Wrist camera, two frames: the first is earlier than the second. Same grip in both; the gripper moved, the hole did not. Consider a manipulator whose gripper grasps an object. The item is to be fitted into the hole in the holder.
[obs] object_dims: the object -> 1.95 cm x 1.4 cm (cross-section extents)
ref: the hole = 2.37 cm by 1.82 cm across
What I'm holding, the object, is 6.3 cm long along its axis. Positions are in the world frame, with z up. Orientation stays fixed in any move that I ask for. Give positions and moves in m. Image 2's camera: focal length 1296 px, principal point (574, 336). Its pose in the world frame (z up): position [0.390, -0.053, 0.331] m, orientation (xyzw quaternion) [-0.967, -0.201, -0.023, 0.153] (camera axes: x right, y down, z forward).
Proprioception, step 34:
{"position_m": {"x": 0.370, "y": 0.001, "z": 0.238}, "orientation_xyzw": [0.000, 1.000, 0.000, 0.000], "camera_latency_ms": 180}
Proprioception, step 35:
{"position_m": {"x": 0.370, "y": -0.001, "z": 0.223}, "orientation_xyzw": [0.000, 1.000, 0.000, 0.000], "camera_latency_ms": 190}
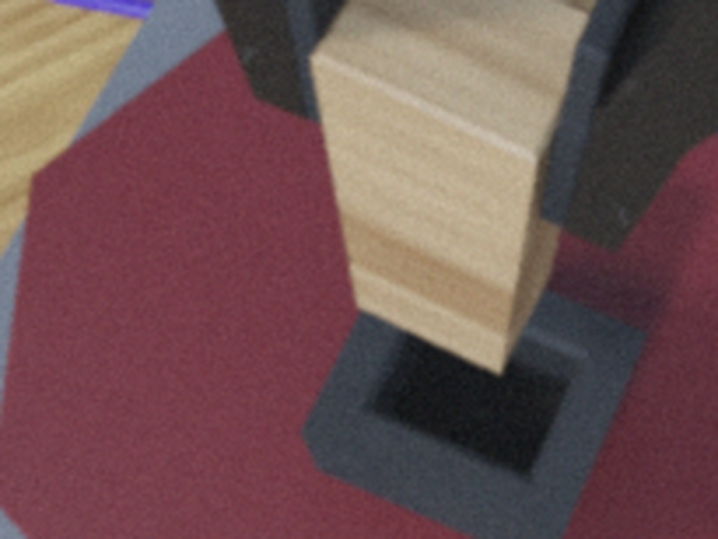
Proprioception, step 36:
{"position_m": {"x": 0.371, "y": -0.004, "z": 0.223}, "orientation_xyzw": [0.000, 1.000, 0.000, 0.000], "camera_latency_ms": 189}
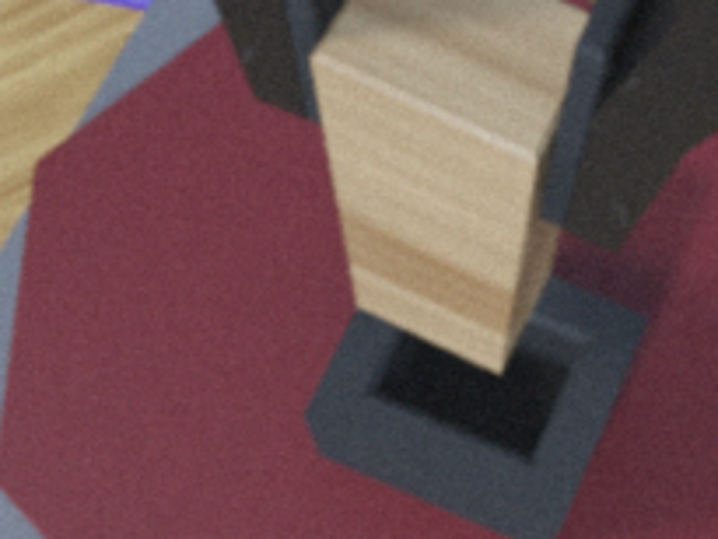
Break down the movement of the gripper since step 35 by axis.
{"x": 0.001, "y": -0.003, "z": 0.000}
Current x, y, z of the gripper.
{"x": 0.371, "y": -0.004, "z": 0.223}
